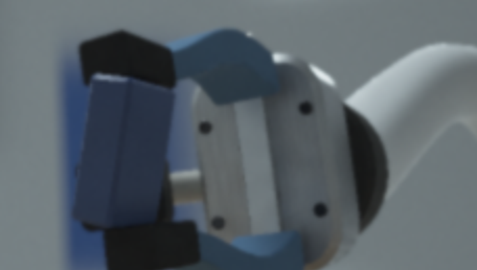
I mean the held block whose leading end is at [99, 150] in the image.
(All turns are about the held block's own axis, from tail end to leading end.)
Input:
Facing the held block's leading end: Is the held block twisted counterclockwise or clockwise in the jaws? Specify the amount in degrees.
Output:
19° clockwise
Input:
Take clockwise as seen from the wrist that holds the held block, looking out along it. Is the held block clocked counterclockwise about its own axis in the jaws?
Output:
Yes
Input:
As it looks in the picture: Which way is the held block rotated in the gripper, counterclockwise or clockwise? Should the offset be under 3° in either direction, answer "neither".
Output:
Clockwise
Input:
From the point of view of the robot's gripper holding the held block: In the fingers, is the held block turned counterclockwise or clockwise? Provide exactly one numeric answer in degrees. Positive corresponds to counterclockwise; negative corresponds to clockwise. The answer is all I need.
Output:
19
